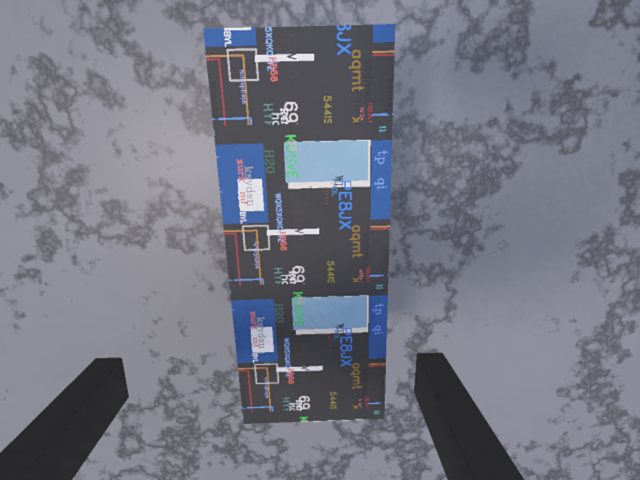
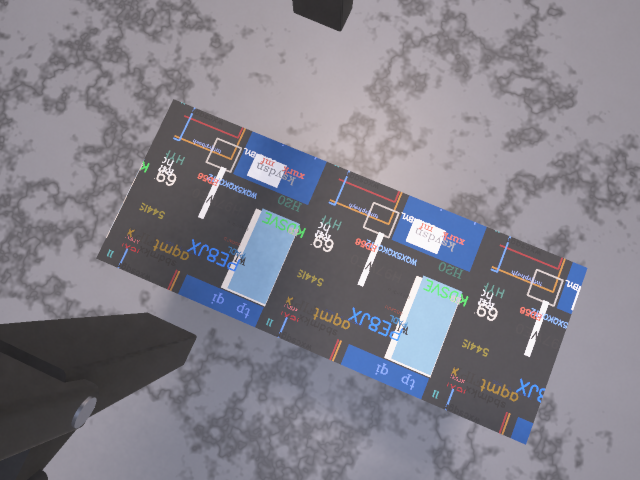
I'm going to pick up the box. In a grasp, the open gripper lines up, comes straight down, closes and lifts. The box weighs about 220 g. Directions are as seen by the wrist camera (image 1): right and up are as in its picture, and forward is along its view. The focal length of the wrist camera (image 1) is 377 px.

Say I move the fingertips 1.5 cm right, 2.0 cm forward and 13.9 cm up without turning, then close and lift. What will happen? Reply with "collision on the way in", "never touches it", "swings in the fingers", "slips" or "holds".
never touches it

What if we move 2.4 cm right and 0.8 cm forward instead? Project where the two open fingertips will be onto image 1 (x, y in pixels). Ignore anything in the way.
[202, 369] and [473, 365]

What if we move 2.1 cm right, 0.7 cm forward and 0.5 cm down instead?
[194, 383] and [467, 378]

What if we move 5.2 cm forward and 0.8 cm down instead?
[181, 355] and [388, 351]

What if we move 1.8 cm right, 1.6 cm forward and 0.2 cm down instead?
[192, 368] and [450, 364]
